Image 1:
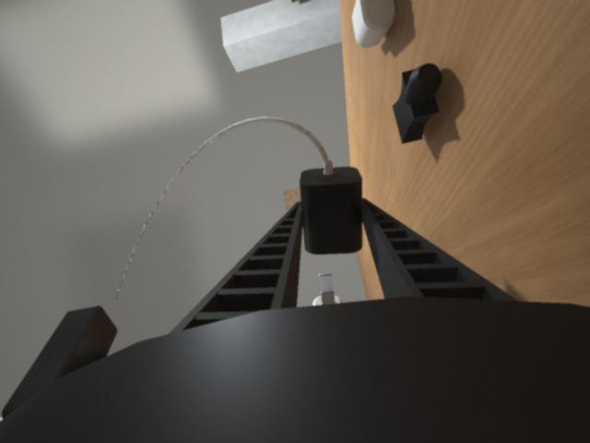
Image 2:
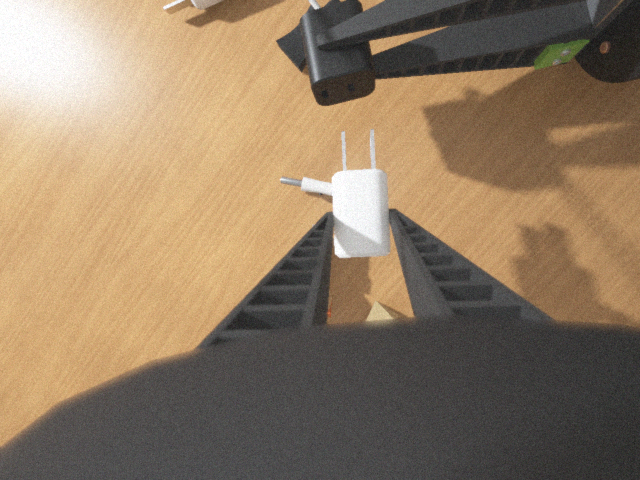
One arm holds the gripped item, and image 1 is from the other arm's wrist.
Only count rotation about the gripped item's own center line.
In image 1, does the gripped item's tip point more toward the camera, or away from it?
toward

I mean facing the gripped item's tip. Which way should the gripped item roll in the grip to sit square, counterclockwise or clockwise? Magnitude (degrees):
0 degrees
